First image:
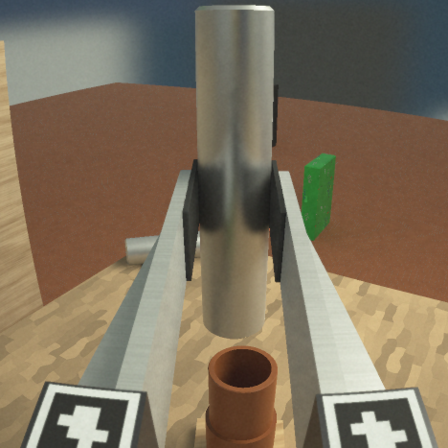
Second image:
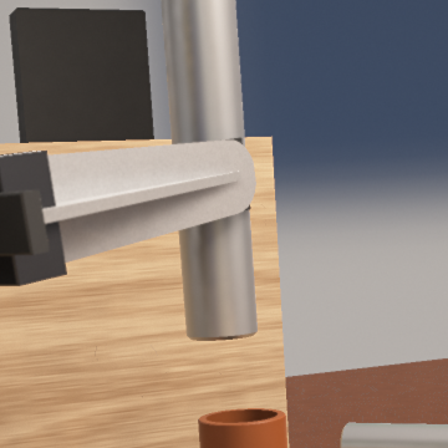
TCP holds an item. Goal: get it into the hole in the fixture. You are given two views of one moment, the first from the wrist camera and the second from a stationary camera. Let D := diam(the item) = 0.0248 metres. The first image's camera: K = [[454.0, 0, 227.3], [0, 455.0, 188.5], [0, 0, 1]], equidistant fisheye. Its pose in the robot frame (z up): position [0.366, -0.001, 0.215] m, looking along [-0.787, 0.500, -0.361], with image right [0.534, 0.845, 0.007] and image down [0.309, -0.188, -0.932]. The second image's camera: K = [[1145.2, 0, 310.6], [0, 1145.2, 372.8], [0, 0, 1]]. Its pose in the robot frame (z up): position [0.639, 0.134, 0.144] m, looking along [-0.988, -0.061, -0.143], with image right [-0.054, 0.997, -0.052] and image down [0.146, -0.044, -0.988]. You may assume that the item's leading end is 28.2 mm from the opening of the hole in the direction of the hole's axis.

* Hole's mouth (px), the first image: x=242, y=367
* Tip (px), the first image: x=233, y=321
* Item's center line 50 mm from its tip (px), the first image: x=234, y=207
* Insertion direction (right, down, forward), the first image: [-0.01, 0.93, 0.36]
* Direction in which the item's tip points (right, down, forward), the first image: [0.00, 0.93, 0.36]
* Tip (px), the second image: x=222, y=336
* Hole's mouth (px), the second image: x=241, y=416
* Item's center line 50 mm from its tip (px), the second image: x=212, y=191
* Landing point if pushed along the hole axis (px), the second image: x=227, y=416
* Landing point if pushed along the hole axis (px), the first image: x=232, y=371
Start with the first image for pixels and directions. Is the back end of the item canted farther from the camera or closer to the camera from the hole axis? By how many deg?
0°
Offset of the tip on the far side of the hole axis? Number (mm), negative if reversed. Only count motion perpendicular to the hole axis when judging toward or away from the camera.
-2.7
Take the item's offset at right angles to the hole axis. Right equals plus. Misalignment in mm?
-4.3 mm
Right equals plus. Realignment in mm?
4.3 mm
